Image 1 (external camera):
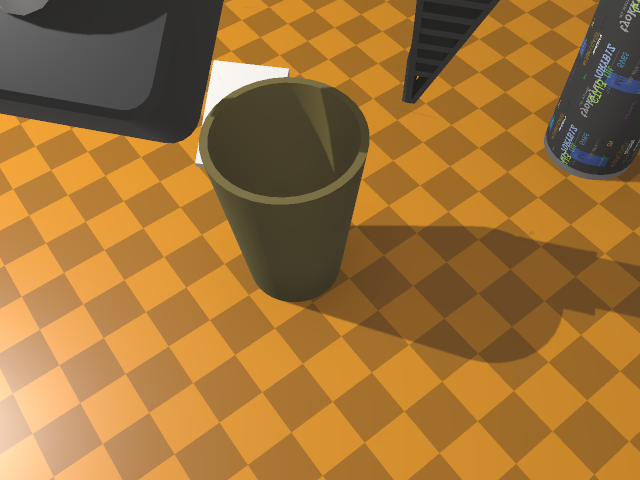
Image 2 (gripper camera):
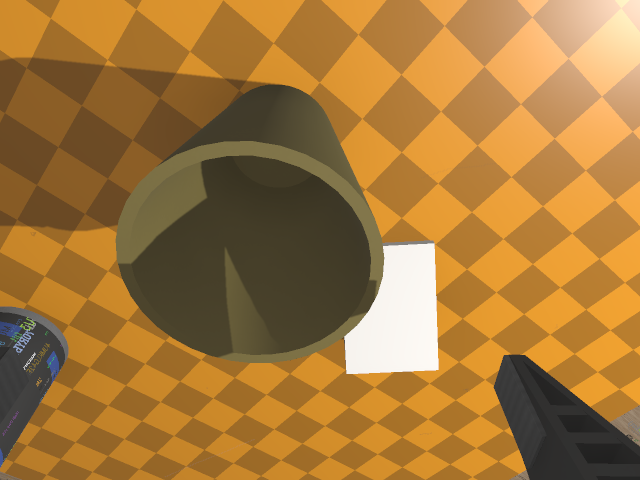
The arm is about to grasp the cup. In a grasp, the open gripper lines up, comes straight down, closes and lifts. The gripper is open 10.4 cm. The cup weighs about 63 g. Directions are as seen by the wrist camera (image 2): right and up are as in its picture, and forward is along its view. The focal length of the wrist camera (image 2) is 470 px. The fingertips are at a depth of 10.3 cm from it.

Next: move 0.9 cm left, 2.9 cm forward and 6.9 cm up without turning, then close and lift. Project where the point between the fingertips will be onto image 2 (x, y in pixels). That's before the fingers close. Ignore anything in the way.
[242, 95]

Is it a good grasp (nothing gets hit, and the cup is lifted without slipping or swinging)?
No.

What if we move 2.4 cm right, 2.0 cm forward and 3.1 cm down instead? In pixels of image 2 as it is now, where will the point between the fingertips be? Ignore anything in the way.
[364, 465]

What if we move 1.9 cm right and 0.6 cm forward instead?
[347, 360]

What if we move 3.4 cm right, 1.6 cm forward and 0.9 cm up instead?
[403, 313]

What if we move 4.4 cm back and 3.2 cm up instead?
[220, 209]

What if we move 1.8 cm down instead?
[262, 449]

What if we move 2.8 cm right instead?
[391, 367]

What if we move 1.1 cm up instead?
[262, 317]
